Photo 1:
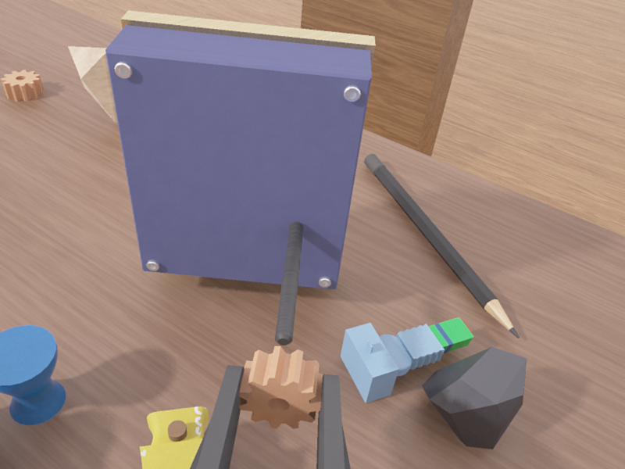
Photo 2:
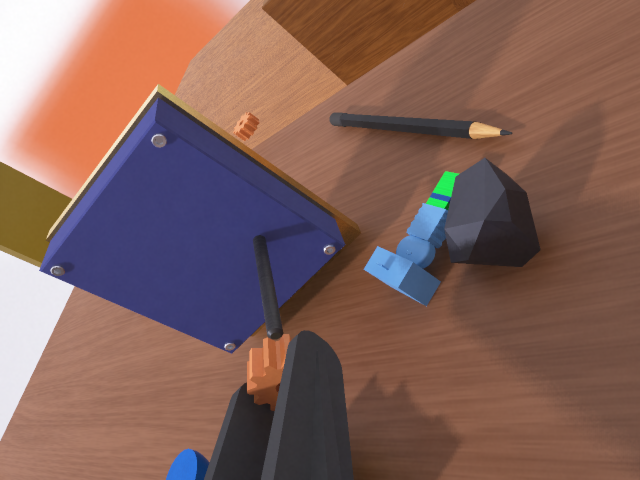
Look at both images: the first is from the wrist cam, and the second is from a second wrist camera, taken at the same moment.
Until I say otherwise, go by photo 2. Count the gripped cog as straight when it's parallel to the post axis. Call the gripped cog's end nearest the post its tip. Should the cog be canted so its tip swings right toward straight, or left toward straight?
Left
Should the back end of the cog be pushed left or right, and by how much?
Right, 4°
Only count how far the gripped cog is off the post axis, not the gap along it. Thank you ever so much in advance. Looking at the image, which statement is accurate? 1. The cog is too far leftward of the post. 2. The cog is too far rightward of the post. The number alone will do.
2
